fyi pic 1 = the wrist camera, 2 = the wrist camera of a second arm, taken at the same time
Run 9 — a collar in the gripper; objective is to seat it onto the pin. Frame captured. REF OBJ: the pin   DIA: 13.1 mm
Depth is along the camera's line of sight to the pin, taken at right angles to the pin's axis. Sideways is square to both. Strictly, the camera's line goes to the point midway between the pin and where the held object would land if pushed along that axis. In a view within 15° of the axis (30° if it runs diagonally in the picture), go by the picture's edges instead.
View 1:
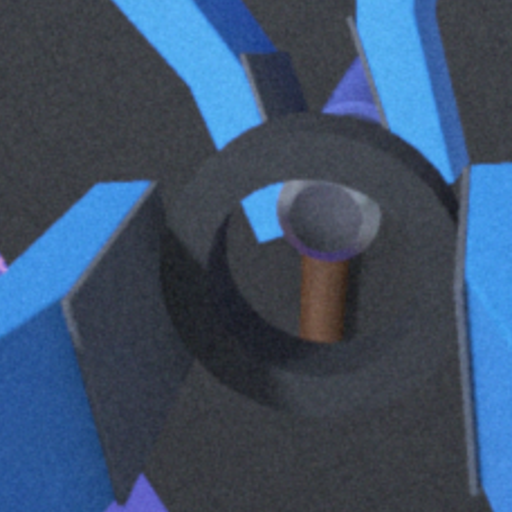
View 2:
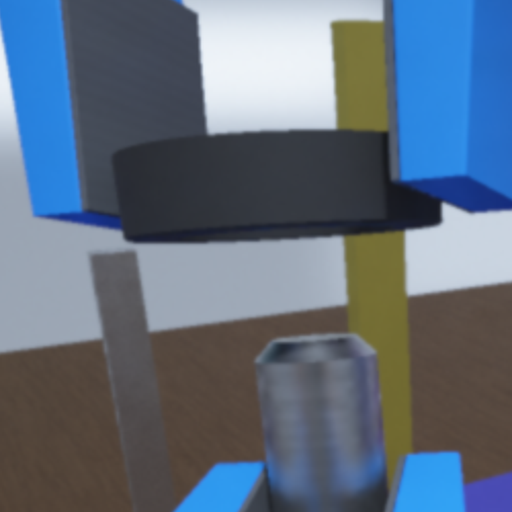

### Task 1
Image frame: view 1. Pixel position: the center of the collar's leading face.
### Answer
[325, 252]
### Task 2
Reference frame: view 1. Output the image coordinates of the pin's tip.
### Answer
[325, 218]
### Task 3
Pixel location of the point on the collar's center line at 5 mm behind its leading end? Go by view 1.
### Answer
[318, 270]
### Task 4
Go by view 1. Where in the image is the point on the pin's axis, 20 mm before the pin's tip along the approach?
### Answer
[294, 286]
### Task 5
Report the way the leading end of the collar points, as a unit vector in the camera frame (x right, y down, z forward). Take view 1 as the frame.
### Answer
[0.03, -0.35, 0.94]
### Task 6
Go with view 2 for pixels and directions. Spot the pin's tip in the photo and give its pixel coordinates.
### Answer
[314, 337]
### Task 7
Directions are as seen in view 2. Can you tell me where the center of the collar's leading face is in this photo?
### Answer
[288, 234]
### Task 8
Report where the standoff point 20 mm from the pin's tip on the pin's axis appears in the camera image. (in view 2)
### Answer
[293, 139]
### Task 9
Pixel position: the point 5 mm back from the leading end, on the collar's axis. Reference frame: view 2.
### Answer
[282, 183]
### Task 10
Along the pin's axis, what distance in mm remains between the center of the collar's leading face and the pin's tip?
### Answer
10.9 mm
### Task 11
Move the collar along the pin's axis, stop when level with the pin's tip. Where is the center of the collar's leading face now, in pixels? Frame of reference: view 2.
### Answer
[299, 338]
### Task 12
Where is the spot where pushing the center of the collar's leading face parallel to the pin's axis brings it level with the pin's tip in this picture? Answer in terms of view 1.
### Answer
[340, 218]
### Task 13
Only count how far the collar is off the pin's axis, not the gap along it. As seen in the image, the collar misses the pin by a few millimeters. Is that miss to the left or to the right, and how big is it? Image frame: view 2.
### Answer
To the left, 1.6 mm
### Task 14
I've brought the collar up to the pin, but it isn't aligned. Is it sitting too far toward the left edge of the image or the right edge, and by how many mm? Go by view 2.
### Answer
The left edge, 1.6 mm
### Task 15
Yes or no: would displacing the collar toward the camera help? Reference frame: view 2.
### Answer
Yes
